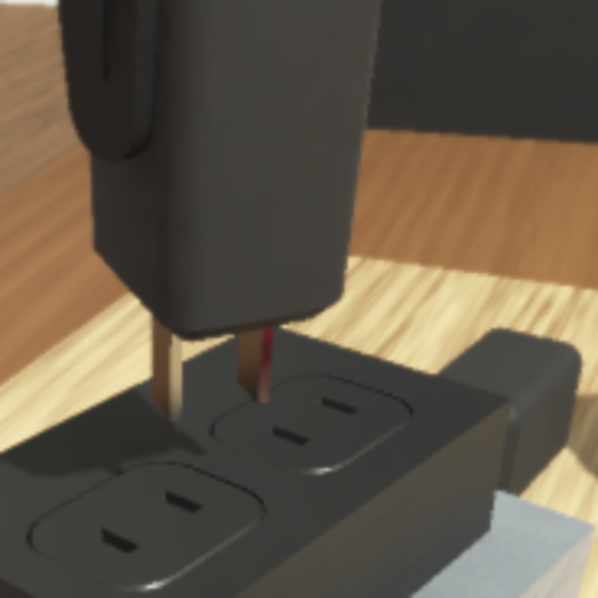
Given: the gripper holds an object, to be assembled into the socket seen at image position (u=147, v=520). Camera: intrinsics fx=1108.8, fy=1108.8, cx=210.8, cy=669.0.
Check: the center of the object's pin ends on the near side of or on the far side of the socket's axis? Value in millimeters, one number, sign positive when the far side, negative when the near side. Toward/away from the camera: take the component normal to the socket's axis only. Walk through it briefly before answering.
Leading end at x=209, y=403, socket at x=147, y=520
Gap along the axis ≈ 11.8 mm
Pushed straight in, it lands at x=210, y=480
Its miss has a component of 37.8 px to the far side
Scale that way ≈ 3.76 px/mm
Offset = 37.8 / 3.76 = 10.1 mm
=> 10.1
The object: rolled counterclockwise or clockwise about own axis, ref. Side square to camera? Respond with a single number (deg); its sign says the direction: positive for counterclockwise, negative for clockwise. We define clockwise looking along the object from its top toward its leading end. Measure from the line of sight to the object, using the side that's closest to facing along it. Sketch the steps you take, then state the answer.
Across its leading end, its midline runs from x=160, y=413 to x=256, y=393
Square to the camera, that would run from x=156, y=400 to x=262, y=405
So it's rolled about 26° counterclockwise
=> 26
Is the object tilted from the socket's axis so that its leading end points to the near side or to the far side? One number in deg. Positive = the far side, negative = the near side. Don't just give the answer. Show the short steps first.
Leading end at x=209, y=403
30 mm back along its center line: x=219, y=173
If it were straight, that would be at x=205, y=165
The difference has a component of 6.6 px to the near side
At about 2.48 px/mm, that's 6.6 / 2.48 = 2.7 mm
Its top leans asin(2.7 / 30) = 5° that way, so its leading end points to the far side
=> 5
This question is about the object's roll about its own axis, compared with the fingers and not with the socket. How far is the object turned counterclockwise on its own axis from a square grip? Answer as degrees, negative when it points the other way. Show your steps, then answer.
Across its leading end, its midline runs from x=160, y=413 to x=256, y=393
Square in the fingers, that would run from x=170, y=422 to x=246, y=385
So it's rolled about 20° clockwise
=> -20
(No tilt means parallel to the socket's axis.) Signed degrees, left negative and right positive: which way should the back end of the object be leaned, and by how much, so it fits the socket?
-3°
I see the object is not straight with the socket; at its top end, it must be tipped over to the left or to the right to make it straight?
It must be tipped to the left.
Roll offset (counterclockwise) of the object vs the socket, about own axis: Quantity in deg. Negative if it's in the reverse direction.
-25
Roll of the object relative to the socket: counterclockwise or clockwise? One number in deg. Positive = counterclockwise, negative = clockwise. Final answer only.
-25
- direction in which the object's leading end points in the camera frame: [-0.04, 0.71, 0.70]
